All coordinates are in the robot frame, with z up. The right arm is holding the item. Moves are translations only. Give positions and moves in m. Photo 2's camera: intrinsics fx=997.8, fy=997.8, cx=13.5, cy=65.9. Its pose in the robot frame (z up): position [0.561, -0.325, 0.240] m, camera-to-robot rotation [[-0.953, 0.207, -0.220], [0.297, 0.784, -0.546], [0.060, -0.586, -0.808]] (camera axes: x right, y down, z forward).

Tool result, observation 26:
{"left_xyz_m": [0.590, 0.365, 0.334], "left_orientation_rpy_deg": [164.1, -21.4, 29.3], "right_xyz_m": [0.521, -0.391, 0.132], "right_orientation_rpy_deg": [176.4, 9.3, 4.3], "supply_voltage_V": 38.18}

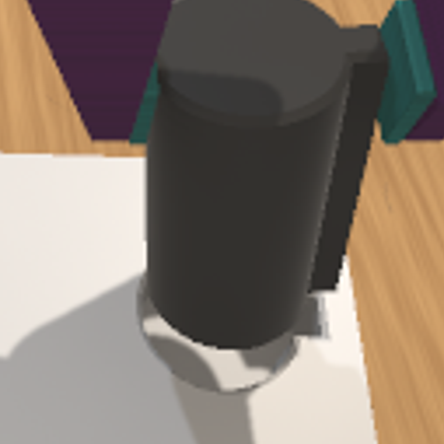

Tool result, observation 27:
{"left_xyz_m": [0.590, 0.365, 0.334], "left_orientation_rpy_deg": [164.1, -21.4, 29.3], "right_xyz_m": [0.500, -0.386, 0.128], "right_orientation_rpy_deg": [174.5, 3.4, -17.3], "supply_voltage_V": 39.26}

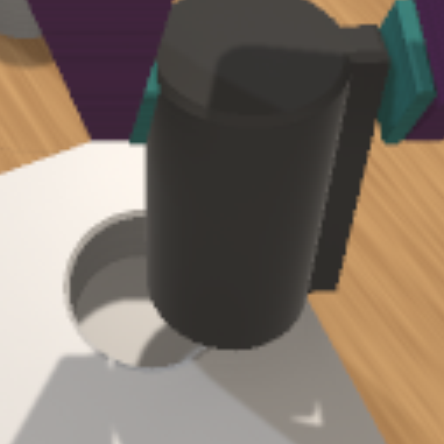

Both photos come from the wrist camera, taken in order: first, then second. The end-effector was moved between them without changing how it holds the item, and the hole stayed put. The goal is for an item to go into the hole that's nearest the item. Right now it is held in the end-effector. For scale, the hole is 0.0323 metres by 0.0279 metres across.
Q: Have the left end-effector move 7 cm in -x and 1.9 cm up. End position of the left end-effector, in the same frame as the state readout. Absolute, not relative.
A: [0.520, 0.365, 0.353]
